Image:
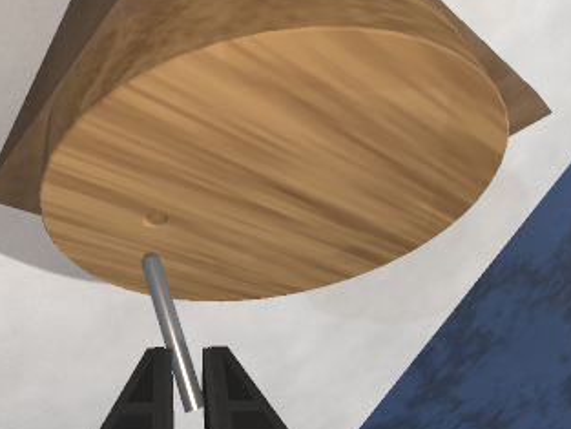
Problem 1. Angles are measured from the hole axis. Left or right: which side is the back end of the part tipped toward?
Right
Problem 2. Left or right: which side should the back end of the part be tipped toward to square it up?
Left
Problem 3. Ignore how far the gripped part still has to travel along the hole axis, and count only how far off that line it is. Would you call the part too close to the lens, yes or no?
Yes
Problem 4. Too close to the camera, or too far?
Too close.
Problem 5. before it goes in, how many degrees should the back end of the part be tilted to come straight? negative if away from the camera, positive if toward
+11.9°
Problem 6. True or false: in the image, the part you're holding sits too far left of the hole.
True
